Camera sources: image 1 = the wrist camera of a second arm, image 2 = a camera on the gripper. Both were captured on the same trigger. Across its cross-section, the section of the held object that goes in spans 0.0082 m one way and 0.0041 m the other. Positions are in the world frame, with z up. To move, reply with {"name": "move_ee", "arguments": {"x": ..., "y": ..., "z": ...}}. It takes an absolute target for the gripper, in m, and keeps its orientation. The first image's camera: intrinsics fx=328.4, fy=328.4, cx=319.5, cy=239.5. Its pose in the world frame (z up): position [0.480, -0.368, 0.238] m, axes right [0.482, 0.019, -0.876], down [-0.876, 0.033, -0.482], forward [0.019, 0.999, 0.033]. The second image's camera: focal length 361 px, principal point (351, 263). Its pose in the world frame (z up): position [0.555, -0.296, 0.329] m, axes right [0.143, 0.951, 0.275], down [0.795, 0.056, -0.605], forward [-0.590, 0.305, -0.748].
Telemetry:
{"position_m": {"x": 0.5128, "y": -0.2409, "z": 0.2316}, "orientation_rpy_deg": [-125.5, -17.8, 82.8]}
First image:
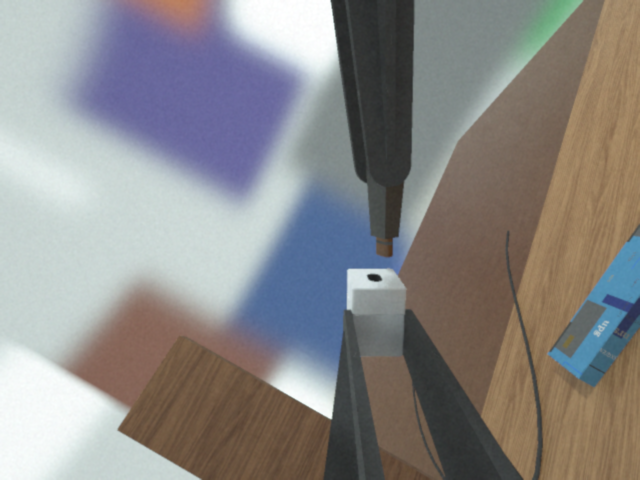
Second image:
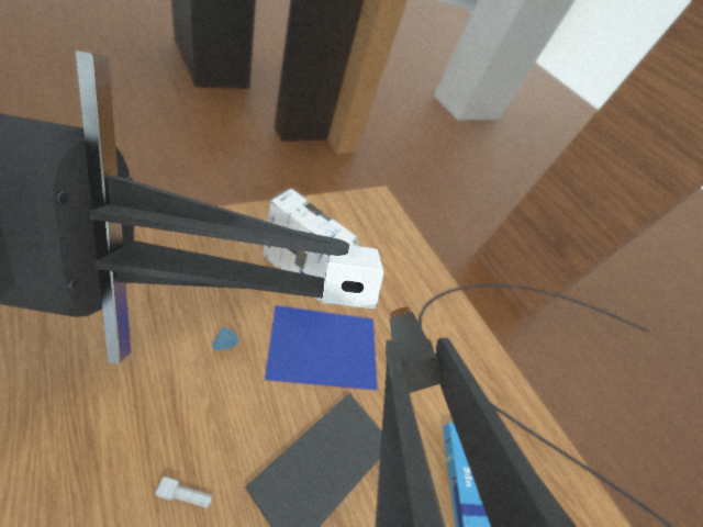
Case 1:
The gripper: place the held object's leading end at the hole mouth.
{"name": "move_ee", "arguments": {"x": 0.5030, "y": -0.2597, "z": 0.2339}}
